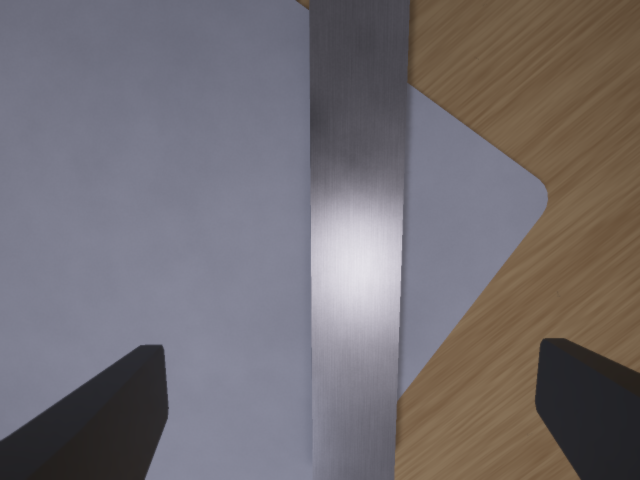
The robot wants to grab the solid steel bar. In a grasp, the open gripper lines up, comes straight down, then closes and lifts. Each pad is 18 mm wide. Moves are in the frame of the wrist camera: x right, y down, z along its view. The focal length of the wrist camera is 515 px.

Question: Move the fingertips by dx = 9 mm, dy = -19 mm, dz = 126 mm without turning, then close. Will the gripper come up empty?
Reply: No.

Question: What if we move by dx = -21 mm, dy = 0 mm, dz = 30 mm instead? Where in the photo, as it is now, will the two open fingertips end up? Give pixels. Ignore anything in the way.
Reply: (124, 350) and (420, 345)

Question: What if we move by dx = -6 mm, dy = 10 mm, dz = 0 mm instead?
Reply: (141, 422) and (513, 415)
